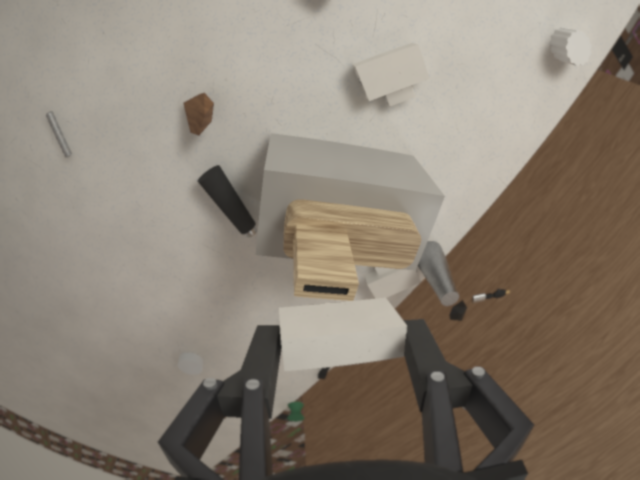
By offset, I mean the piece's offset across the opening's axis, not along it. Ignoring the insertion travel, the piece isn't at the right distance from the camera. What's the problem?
It's too far from the camera.
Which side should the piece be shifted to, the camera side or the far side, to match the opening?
The camera side, 5.3 mm.
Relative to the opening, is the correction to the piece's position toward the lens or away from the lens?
Toward the lens
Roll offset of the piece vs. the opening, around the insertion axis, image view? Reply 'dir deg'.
ccw 10
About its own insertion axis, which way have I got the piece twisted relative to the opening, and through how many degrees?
Counterclockwise, through 10 degrees.
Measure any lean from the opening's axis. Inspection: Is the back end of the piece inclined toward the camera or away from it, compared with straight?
The back end is inclined 19° toward the camera.
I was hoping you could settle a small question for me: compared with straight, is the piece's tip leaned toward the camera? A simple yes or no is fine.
No
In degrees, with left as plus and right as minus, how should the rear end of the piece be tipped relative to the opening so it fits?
+6°
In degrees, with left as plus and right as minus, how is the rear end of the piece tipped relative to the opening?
-6°
